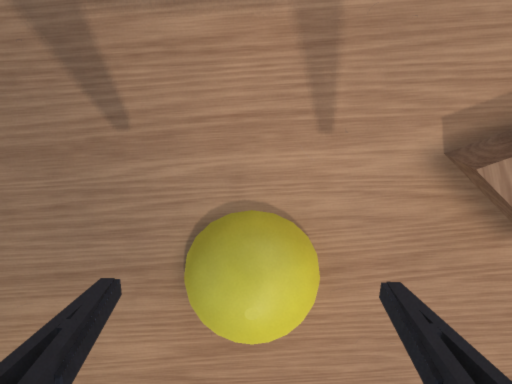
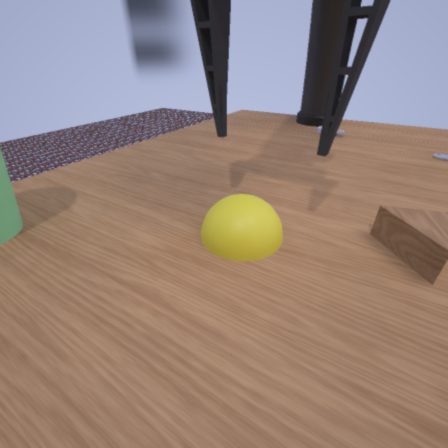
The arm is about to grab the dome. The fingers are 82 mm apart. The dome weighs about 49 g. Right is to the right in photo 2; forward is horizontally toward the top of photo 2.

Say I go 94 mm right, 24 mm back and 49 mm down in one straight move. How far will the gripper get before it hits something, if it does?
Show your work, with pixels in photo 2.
Path of the gripper's tip: (266, 144) to (381, 212)
Height above the table: 67 mm to 19 mm
After 89 mm, a finger hits the triangular block at (424, 214).
Answer: About 89 mm
